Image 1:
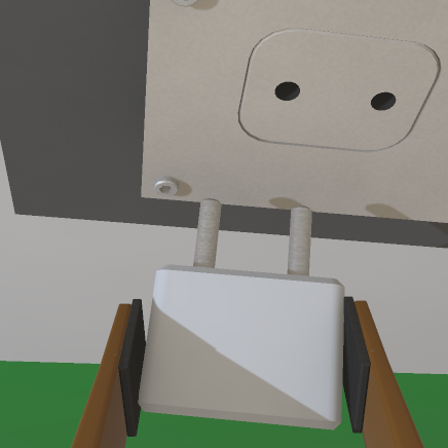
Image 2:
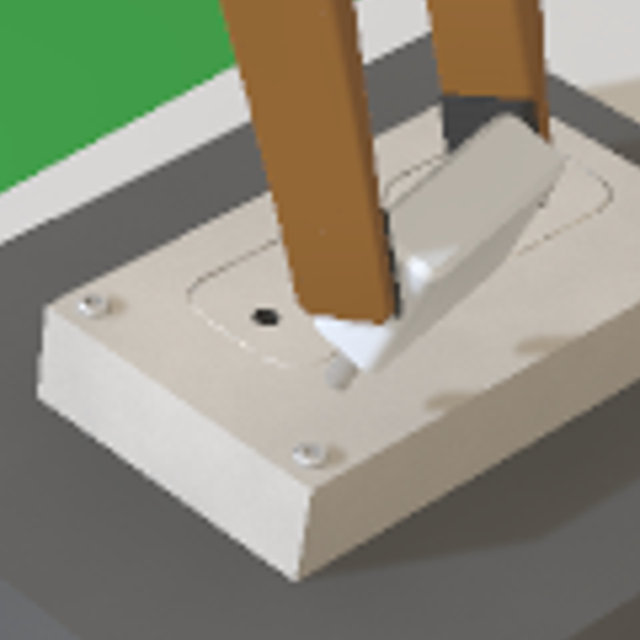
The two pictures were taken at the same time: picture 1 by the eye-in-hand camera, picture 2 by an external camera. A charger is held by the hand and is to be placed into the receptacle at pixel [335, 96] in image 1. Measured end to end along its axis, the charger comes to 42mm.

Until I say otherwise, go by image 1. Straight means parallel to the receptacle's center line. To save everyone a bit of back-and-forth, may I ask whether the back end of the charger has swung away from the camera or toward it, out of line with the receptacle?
Away
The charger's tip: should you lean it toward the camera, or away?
away
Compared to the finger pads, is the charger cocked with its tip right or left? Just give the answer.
right
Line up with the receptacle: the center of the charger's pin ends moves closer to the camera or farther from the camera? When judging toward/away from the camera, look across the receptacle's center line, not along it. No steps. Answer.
closer
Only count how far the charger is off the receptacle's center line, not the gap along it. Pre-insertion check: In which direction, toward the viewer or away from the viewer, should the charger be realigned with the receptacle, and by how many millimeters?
Toward the viewer, 20.1 mm
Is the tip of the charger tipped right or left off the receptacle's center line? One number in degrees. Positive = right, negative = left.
8
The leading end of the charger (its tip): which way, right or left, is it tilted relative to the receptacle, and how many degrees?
Right, 8°
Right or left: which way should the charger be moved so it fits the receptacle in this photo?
right
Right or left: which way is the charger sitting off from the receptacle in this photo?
left
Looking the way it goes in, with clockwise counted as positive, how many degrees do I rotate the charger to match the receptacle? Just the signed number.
+8
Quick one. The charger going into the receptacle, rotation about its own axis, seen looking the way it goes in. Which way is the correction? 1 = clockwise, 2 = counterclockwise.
1
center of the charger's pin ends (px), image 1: x=256, y=204
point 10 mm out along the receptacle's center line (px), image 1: x=342, y=133
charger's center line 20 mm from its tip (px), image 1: x=248, y=300
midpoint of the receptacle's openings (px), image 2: x=306, y=296
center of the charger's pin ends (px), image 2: x=372, y=350
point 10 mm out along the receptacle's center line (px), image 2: x=314, y=247
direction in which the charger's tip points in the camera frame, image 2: [-0.20, 0.44, 0.88]
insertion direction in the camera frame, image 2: [-0.02, 0.70, 0.72]
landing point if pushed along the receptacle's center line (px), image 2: x=364, y=393
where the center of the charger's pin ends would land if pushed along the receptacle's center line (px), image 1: x=255, y=173
